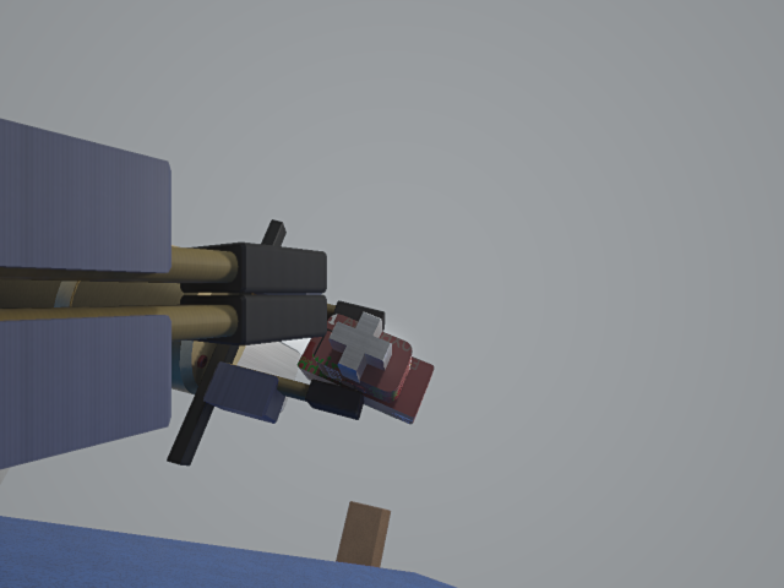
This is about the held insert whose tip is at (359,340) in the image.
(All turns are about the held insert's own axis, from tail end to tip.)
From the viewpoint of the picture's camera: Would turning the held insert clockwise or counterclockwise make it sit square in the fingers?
Counterclockwise
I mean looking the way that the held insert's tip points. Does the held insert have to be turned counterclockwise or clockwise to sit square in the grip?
Clockwise
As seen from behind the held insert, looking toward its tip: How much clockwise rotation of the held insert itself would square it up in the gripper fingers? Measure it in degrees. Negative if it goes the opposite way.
9
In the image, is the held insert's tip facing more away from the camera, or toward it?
Toward
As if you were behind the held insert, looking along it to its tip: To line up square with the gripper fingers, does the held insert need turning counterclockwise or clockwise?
Clockwise
